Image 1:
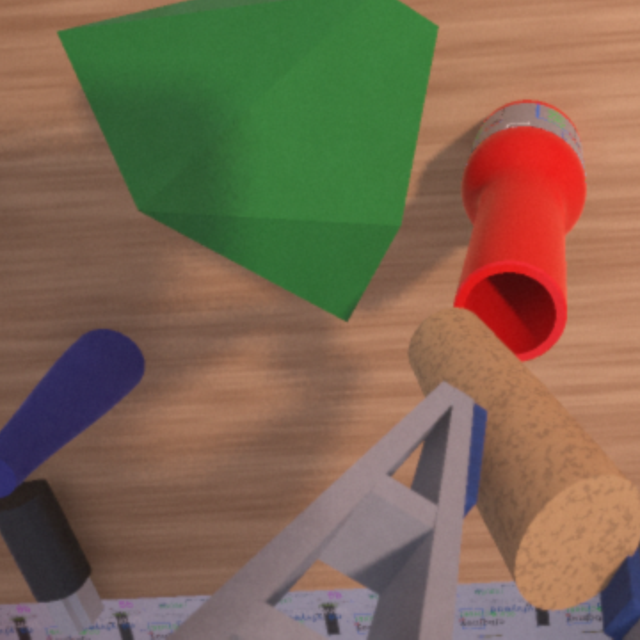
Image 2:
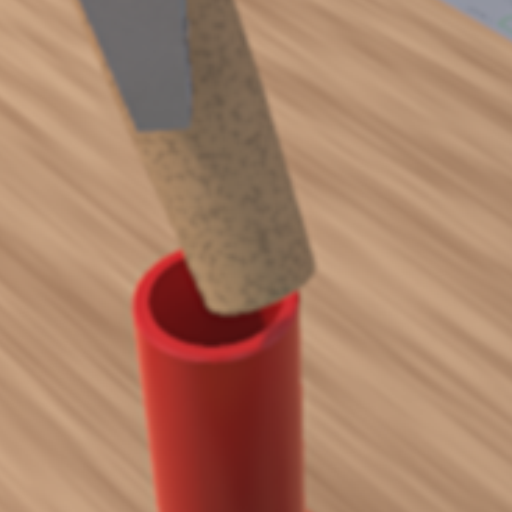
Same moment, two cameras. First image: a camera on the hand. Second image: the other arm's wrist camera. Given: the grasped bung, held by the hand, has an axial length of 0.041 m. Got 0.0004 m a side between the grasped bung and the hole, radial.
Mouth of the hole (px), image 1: (509, 314)
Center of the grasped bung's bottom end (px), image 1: (447, 345)
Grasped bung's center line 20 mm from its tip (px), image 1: (499, 422)
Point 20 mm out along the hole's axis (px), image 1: (501, 391)
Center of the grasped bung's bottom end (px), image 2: (261, 283)
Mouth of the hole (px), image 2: (216, 297)
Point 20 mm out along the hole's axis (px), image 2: (205, 161)
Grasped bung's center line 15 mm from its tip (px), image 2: (212, 154)
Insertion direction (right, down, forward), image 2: [-0.01, 0.74, 0.68]
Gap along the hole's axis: 9.2 mm
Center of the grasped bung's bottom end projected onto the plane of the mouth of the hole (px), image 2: (264, 343)
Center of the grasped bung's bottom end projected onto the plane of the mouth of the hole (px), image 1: (455, 313)
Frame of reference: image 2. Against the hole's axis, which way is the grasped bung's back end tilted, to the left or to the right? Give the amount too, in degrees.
16° left
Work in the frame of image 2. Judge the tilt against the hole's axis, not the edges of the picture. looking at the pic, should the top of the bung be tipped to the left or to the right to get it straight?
right
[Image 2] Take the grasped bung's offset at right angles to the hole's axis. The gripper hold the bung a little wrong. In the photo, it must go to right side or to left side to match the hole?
Left side
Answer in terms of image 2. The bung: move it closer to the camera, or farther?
Farther
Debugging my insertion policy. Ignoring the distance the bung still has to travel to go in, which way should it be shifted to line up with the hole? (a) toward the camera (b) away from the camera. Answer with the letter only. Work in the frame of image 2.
b
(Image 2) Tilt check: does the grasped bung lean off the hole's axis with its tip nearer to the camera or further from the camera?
Nearer
